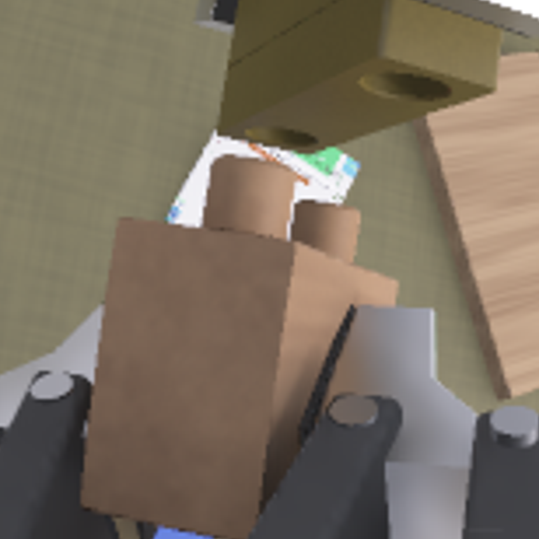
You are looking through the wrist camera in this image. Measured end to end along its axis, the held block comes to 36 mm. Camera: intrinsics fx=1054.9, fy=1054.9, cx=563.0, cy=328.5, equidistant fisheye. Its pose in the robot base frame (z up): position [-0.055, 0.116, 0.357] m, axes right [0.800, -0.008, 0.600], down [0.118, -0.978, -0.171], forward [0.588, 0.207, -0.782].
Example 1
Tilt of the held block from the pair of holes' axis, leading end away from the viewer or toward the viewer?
Toward
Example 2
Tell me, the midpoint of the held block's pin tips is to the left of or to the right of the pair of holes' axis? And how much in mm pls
Left, 4 mm
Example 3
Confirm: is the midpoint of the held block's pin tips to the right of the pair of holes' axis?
No
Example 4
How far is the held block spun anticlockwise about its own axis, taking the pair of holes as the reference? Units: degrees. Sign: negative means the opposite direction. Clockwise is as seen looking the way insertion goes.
39
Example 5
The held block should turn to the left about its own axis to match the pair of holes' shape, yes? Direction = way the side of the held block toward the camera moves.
No
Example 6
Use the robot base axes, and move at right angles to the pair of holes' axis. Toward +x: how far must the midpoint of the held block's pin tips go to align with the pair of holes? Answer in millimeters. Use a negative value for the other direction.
3
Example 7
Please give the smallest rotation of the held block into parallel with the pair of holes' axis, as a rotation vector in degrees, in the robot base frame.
[-5, 0, 1]
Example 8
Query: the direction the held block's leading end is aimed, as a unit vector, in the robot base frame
[0.01, 0.97, 0.25]
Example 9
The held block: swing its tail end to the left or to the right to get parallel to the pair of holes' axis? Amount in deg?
Right, 3 deg
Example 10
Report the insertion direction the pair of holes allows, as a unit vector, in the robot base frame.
[0.00, 0.99, 0.16]
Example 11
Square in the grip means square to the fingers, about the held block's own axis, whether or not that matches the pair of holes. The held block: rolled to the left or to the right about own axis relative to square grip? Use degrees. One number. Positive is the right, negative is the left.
0
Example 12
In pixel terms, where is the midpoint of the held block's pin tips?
[296, 186]
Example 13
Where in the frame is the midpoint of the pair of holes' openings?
[336, 114]
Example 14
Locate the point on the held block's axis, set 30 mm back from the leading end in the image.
[257, 440]
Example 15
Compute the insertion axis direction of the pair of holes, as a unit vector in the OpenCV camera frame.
[0.09, -0.99, 0.08]
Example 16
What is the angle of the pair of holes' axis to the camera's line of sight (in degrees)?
75 deg
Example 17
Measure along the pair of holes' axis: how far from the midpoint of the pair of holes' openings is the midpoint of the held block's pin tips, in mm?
9 mm
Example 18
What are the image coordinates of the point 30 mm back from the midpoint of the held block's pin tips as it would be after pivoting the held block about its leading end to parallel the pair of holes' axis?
[268, 443]
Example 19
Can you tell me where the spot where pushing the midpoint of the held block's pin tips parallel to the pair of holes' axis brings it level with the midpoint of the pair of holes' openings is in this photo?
[306, 113]
